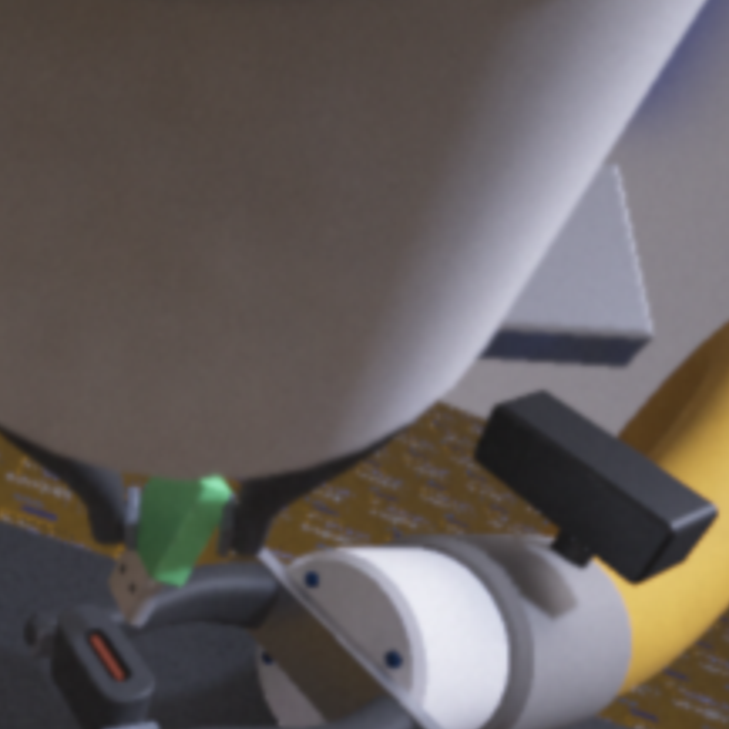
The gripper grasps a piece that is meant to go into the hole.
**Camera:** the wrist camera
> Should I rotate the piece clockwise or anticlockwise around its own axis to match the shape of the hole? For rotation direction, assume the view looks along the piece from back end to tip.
anticlockwise
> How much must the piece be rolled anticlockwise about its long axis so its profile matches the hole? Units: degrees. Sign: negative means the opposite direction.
14
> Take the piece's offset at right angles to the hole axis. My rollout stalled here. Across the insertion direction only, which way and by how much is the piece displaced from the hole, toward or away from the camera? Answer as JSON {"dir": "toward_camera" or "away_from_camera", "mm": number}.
{"dir": "away_from_camera", "mm": 3.4}
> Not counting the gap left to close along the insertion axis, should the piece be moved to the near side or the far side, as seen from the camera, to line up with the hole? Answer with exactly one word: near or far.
near
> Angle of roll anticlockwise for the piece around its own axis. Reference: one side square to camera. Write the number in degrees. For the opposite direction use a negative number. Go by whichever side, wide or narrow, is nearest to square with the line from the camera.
32
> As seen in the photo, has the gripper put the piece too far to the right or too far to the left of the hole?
It has put it too far to the right.
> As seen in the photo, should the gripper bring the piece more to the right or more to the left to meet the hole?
It should bring it more to the left.
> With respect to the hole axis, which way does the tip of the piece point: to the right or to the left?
left
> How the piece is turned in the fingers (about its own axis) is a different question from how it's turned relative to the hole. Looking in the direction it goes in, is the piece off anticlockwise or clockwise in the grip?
anticlockwise
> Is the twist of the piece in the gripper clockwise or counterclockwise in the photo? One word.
counterclockwise
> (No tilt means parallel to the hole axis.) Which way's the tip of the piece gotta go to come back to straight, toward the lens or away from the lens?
Away
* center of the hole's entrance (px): [107, 653]
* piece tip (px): [124, 602]
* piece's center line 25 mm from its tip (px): [180, 503]
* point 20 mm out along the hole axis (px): [121, 582]
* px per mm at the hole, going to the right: 4.7
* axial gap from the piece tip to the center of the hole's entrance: 0.0120 m
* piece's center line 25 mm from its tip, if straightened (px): [145, 504]
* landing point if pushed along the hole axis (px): [115, 644]
